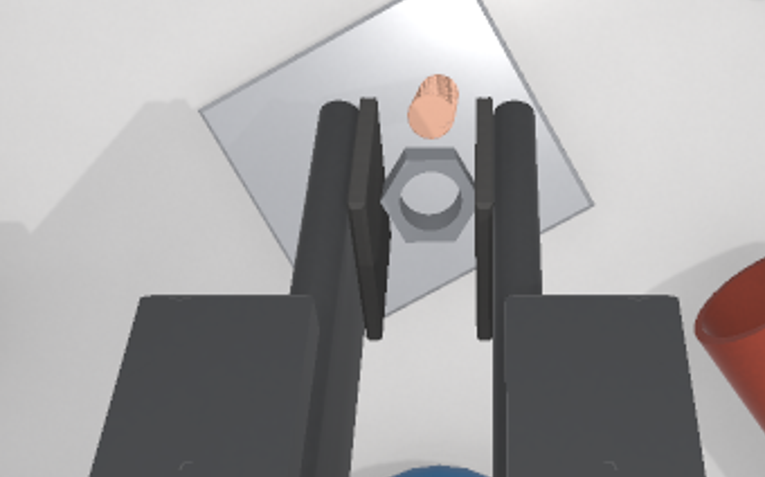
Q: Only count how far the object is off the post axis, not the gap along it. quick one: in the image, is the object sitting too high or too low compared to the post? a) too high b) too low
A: b
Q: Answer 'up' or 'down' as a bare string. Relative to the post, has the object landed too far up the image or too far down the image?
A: down
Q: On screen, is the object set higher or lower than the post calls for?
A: lower
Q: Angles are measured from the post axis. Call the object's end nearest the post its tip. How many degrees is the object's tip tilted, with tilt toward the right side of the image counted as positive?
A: -4.9°
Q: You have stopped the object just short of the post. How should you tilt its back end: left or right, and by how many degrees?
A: Left, 4.9°
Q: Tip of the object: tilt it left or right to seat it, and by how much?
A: Right by 4.9°
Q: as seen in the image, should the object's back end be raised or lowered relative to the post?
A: it should be raised.
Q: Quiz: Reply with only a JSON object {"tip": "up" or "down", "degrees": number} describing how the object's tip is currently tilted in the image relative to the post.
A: {"tip": "up", "degrees": 6.4}
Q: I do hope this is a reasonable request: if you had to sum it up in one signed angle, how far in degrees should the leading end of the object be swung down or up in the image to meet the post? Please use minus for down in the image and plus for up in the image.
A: -6.4°
